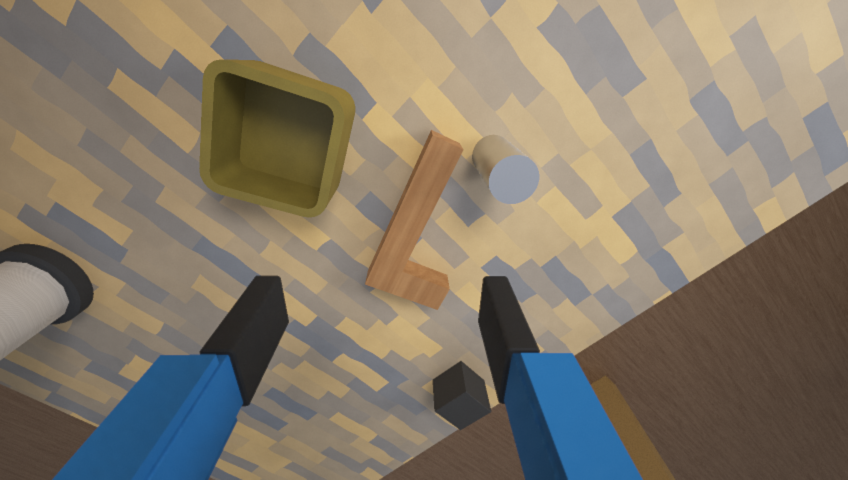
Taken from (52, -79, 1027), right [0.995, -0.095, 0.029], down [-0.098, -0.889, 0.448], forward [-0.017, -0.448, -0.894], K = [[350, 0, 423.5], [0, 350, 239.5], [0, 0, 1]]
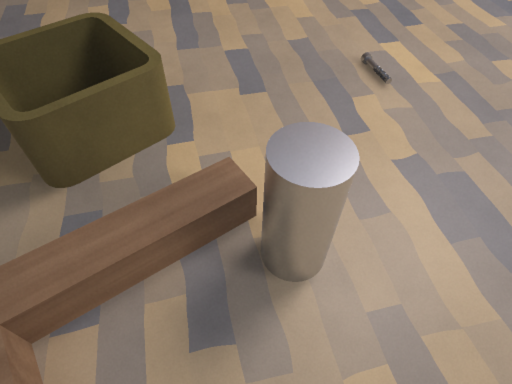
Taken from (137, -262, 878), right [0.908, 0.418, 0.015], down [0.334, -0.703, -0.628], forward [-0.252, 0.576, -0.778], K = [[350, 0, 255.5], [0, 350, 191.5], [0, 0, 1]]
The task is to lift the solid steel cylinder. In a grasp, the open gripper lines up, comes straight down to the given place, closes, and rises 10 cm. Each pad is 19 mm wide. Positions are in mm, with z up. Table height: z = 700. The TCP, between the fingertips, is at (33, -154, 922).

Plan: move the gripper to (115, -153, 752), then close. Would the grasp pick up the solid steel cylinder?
Yes
